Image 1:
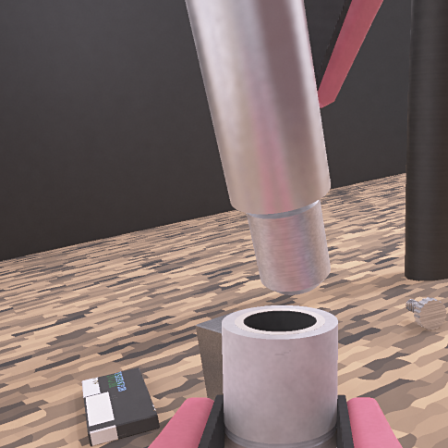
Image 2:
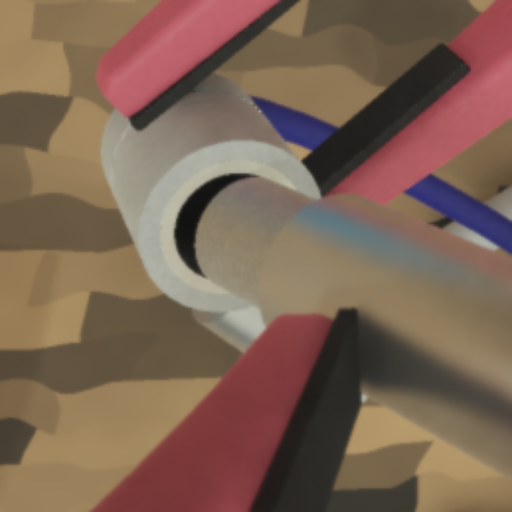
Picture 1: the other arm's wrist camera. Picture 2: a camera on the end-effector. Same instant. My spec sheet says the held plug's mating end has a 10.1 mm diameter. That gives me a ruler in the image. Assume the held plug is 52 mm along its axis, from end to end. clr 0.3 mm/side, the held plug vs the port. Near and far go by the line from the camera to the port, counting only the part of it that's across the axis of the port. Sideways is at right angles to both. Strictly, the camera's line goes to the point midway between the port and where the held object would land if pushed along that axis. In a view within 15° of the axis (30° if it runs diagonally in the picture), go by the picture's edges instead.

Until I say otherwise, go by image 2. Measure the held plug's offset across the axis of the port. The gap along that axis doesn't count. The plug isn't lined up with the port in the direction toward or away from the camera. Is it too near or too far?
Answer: Too near
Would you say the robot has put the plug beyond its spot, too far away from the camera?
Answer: No
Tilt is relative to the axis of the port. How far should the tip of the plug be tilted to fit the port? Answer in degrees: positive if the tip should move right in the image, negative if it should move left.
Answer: +18°
